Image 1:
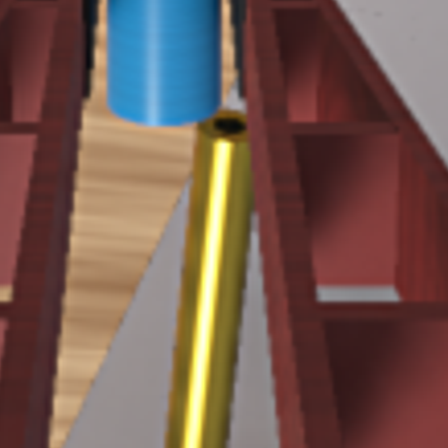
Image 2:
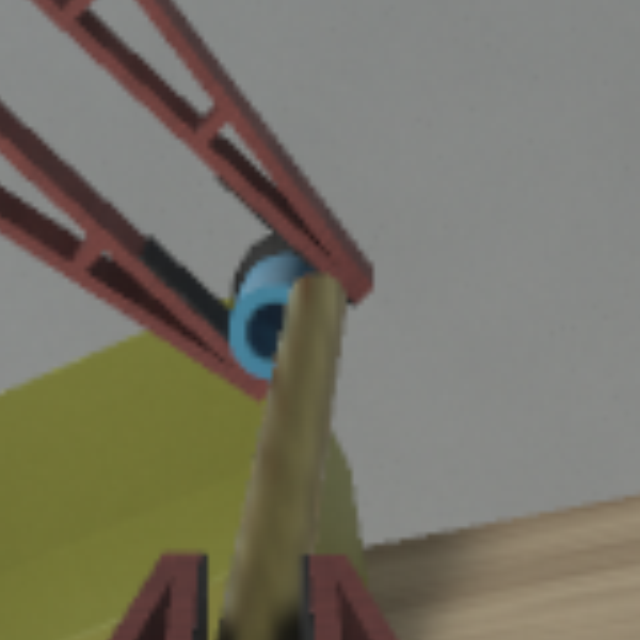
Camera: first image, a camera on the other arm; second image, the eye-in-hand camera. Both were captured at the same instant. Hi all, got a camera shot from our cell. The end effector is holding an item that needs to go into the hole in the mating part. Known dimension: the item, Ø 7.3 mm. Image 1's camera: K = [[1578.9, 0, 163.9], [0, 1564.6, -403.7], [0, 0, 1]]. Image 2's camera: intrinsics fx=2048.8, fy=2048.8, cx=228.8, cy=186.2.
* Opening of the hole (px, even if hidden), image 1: (164, 100)
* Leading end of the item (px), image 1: (229, 125)
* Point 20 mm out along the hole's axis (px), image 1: (164, 271)
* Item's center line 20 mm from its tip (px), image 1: (212, 287)
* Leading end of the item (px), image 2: (317, 301)
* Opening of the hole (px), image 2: (277, 333)
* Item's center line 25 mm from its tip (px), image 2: (304, 375)
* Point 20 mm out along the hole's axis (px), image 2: (265, 374)
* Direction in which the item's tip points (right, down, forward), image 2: [0.10, -0.28, 0.95]
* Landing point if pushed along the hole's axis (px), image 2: (318, 295)
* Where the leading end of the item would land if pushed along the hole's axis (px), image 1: (229, 99)
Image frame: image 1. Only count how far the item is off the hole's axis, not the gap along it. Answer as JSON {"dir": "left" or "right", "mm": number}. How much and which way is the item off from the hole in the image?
{"dir": "right", "mm": 7}
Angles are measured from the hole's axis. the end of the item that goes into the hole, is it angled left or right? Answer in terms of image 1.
right
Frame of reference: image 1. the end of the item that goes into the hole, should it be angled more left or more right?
left
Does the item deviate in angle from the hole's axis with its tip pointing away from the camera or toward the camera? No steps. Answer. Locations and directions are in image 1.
Toward
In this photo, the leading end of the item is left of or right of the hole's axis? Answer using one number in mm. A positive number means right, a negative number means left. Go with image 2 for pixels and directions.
5
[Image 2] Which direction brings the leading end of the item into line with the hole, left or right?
Left
